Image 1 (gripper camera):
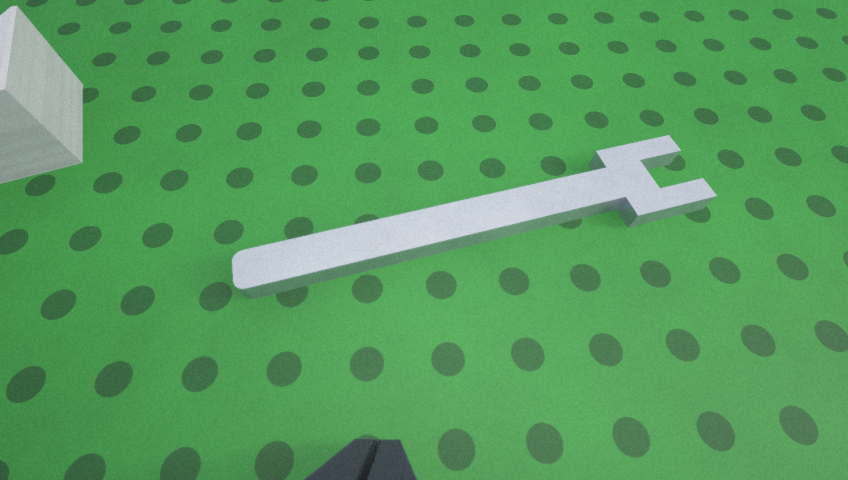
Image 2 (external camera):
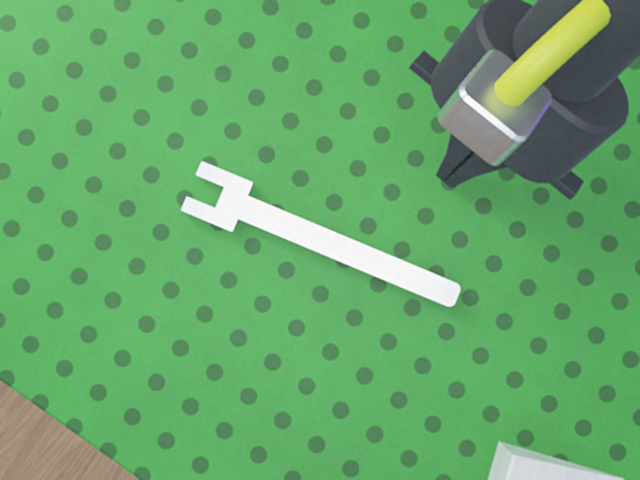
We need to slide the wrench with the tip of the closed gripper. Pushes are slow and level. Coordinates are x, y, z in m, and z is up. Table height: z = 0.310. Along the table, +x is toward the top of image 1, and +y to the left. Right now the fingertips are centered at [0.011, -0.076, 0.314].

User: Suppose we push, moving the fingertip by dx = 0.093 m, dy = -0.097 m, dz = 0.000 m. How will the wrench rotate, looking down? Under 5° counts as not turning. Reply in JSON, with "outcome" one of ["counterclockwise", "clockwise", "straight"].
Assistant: {"outcome": "counterclockwise"}

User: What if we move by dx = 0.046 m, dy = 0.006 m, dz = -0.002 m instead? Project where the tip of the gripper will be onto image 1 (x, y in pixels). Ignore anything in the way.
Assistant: [366, 294]

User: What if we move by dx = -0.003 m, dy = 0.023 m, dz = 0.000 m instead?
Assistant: [285, 466]
